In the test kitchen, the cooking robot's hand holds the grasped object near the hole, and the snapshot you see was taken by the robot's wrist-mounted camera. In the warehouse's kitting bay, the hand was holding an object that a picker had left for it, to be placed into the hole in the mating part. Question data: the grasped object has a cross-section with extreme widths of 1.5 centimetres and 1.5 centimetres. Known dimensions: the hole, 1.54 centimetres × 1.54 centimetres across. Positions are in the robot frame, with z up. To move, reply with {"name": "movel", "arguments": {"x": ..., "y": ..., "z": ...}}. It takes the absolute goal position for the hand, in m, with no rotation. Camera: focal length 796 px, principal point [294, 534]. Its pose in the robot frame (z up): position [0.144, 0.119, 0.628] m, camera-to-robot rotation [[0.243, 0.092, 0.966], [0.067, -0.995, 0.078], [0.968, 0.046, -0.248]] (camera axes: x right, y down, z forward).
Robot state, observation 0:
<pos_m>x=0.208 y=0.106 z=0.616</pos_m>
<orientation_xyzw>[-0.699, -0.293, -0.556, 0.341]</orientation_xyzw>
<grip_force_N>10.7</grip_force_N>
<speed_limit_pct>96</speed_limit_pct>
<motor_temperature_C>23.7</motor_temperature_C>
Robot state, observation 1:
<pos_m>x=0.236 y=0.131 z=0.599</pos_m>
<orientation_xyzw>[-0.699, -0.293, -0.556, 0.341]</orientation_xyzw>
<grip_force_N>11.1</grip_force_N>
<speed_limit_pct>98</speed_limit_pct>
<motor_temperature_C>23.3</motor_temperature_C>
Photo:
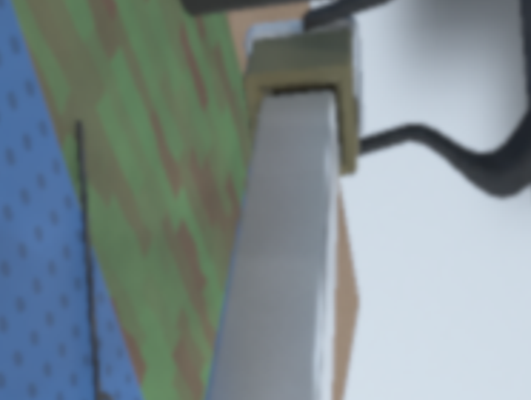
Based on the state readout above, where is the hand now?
x=0.236 y=0.131 z=0.599
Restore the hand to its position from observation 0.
{"name": "movel", "arguments": {"x": 0.208, "y": 0.106, "z": 0.616}}
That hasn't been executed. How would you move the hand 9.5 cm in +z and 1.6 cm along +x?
{"name": "movel", "arguments": {"x": 0.252, "y": 0.131, "z": 0.694}}
